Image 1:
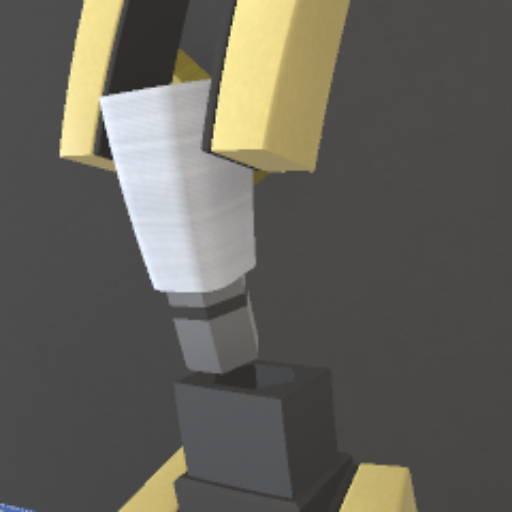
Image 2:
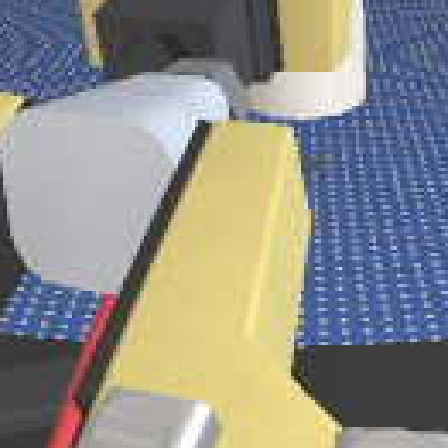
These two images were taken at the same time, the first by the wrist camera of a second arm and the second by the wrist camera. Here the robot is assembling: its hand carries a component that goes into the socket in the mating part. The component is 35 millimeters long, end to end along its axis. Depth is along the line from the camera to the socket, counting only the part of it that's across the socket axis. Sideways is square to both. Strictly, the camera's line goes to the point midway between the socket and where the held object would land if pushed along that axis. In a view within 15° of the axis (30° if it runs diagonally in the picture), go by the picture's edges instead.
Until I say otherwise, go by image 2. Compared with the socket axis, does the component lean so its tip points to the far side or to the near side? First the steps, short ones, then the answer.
Tip at (208, 98)
30 mm back along its center line: (111, 186)
If it were straight, that would be at (117, 257)
The difference has a component of 47.9 px to the near side
At about 7.18 px/mm, that's 47.9 / 7.18 = 6.7 mm
Its back end leans asin(6.7 / 30) = 13° that way, so its tip points to the far side
Answer: Far side
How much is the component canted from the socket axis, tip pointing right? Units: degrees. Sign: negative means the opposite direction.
+7
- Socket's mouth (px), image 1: (254, 375)
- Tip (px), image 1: (224, 355)
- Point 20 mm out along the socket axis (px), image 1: (247, 214)
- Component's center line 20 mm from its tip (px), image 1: (192, 208)
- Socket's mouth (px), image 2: (160, 70)
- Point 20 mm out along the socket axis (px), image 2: (95, 161)
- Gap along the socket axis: 1.4 mm
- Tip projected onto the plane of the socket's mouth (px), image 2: (212, 93)
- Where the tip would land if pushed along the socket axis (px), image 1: (225, 365)
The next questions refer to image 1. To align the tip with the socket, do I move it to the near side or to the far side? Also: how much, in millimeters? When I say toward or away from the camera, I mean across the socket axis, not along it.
Near side, 5.7 mm
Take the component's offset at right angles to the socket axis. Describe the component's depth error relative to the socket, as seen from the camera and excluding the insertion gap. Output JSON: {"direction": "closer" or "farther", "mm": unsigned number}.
{"direction": "farther", "mm": 5.7}
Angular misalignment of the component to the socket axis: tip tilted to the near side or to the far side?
Far side
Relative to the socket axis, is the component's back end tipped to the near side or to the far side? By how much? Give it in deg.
Near side, 11 degrees
